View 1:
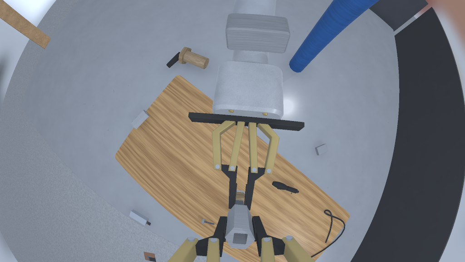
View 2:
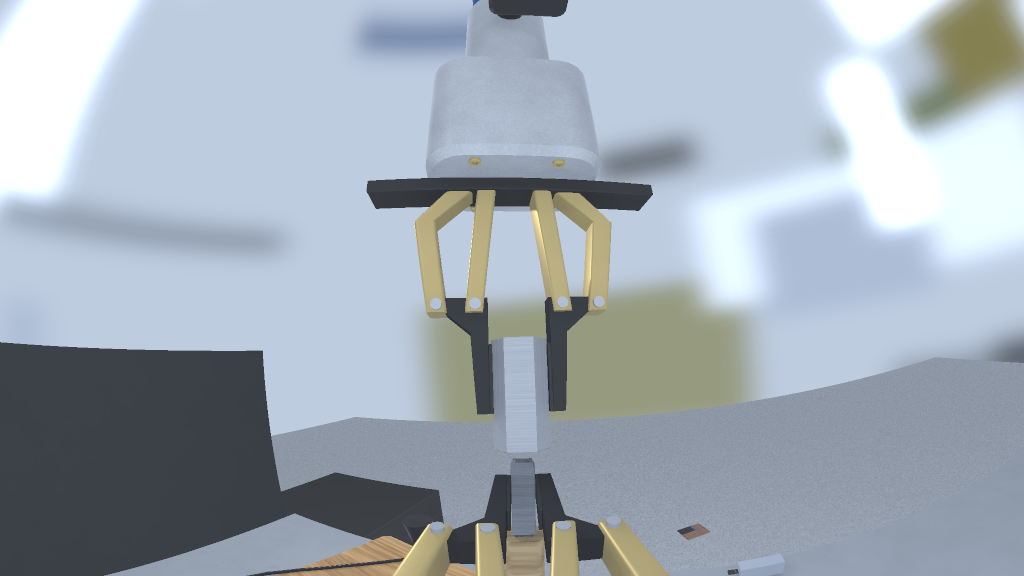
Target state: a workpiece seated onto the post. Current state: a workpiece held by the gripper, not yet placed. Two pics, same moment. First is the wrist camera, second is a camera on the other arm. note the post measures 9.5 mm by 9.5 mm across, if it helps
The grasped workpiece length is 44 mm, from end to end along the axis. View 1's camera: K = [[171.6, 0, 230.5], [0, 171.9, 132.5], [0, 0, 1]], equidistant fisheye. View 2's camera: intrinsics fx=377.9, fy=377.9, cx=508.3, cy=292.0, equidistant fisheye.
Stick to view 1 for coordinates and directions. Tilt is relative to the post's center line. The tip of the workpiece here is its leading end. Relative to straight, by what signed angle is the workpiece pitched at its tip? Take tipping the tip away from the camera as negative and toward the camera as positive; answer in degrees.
+6°
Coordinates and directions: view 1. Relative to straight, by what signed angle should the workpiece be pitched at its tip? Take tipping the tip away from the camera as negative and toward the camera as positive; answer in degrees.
-6°
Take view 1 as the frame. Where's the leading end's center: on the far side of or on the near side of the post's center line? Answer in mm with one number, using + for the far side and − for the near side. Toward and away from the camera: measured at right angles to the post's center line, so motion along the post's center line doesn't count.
-1.5
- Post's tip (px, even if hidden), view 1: (239, 213)
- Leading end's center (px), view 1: (239, 213)
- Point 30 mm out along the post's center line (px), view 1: (239, 225)
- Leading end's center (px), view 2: (522, 448)
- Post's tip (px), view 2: (522, 460)
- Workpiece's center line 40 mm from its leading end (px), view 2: (518, 348)
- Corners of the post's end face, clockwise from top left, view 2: (512, 457), (531, 457), (532, 463), (512, 463)
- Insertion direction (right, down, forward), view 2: [0.03, 0.99, -0.14]
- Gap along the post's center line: 5.4 mm
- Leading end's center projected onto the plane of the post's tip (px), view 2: (522, 461)
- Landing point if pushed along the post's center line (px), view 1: (239, 211)
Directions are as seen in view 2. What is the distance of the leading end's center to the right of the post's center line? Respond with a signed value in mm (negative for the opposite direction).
0.0
